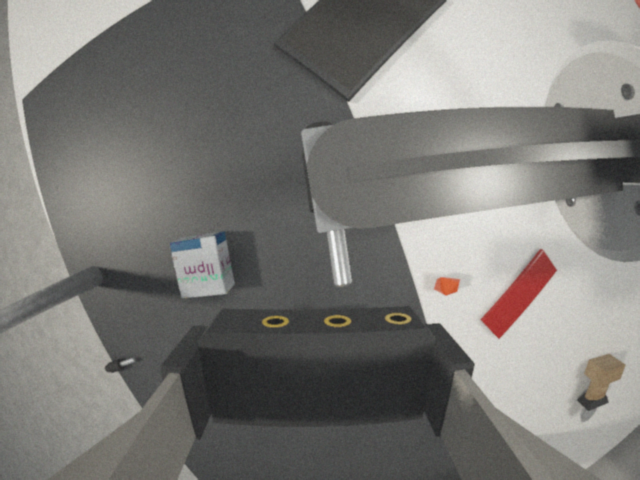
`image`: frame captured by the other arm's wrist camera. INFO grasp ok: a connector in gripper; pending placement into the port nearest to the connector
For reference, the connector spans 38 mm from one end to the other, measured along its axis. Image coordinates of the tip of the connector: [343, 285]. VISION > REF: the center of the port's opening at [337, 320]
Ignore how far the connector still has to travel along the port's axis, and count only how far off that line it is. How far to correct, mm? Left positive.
1.2 mm

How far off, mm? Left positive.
-1.2 mm

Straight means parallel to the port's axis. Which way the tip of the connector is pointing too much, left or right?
It points too much to the right.

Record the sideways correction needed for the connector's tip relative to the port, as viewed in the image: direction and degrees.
Left, 9°

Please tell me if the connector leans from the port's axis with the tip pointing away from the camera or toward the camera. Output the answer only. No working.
toward

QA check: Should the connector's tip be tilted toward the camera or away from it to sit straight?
The tip should be tilted 13° away from the camera.
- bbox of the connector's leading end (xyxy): [337, 284, 349, 286]
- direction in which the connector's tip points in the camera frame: [0.14, 0.99, -0.06]
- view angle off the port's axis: 66°
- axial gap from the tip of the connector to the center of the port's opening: 8.9 mm
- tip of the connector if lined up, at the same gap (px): [338, 285]
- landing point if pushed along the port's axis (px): [342, 320]
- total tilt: 15°
